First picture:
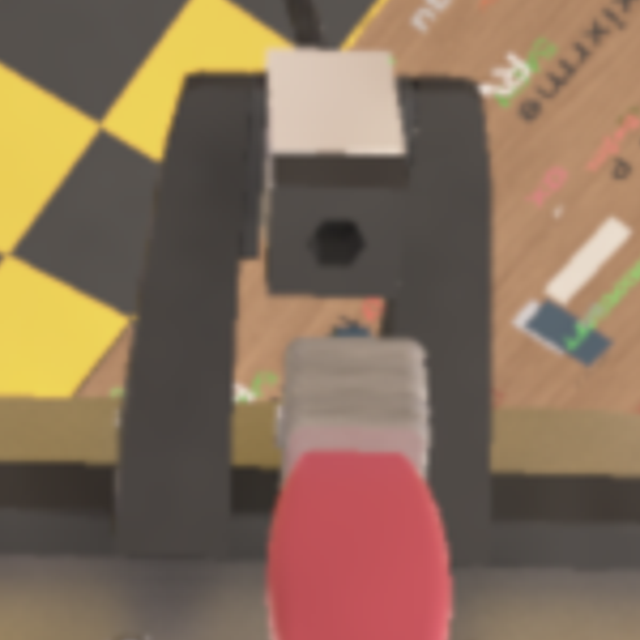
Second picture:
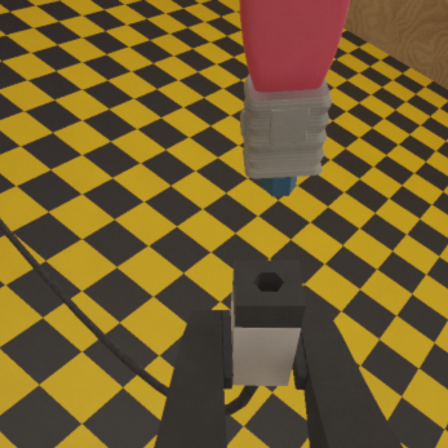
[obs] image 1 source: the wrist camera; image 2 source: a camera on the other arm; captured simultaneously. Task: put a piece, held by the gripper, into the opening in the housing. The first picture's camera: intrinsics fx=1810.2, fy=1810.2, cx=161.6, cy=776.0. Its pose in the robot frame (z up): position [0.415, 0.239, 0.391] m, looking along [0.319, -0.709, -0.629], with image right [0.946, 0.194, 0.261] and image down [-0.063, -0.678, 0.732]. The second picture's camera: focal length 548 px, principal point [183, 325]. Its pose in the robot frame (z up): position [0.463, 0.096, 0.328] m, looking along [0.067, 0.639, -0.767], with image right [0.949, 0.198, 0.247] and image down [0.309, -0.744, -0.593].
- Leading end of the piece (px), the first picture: [350, 348]
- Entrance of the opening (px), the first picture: [336, 244]
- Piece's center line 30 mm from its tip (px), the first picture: [358, 606]
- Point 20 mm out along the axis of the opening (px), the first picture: [350, 385]
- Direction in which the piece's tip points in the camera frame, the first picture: [0.05, -0.73, 0.68]
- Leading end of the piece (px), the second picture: [279, 188]
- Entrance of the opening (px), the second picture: [268, 282]
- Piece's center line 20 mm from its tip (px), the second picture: [290, 45]
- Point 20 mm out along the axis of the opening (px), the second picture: [282, 182]
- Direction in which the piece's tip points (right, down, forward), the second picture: [0.07, 0.64, 0.76]
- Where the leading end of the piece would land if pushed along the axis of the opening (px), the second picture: [267, 274]
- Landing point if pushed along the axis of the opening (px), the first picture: [338, 224]
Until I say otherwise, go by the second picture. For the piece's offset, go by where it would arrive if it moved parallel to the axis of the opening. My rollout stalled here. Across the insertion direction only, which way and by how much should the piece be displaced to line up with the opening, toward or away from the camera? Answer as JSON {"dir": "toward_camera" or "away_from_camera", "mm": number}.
{"dir": "toward_camera", "mm": 1.8}
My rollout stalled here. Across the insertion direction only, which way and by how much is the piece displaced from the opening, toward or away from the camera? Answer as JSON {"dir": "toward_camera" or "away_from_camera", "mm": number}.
{"dir": "away_from_camera", "mm": 1.8}
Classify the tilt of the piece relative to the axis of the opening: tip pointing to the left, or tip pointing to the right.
Right
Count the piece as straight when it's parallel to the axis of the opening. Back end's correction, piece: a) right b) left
a
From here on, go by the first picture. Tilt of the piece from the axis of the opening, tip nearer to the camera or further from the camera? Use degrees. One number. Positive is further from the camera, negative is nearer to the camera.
+2
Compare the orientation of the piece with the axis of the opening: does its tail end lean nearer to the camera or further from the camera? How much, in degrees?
Nearer, 2 degrees
